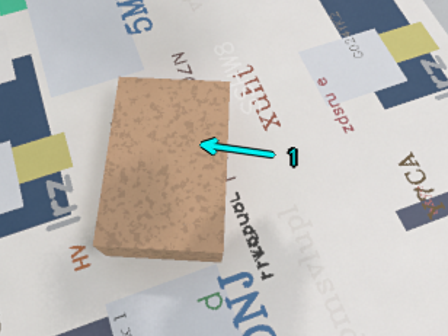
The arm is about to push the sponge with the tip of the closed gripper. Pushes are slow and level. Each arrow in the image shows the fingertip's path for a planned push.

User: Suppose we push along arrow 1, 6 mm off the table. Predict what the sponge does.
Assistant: It slides, and turns counterclockwise by about 25° (seen from above).
